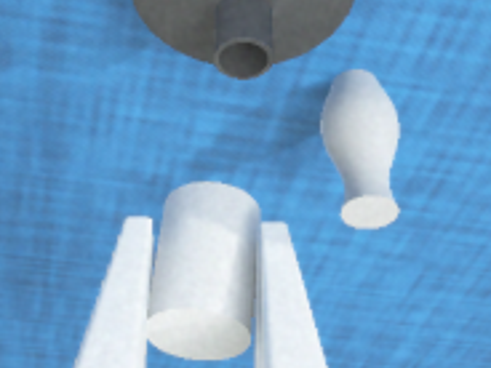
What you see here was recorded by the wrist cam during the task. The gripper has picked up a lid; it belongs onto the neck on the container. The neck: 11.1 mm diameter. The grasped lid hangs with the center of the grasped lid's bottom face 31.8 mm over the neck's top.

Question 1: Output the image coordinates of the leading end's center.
(212, 209)
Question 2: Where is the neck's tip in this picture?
(243, 60)
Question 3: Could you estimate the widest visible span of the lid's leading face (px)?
96 px
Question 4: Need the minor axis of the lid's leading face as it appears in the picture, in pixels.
55 px
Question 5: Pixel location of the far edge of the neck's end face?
(242, 80)
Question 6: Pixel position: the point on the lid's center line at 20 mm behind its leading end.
(198, 324)
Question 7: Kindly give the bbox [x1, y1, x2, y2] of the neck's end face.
[213, 38, 273, 80]
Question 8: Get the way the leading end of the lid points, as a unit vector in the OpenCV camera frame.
[0.09, -0.72, 0.69]
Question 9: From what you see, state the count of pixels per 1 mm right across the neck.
5.5
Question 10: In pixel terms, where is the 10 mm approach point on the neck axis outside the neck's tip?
(243, 100)
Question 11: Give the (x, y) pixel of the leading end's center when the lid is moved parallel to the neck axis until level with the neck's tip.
(216, 66)
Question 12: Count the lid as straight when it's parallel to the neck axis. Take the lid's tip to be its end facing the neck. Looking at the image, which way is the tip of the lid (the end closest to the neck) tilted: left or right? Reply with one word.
right
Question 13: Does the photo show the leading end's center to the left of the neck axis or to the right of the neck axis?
left
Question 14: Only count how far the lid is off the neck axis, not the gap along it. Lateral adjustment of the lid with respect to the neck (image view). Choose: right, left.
Right
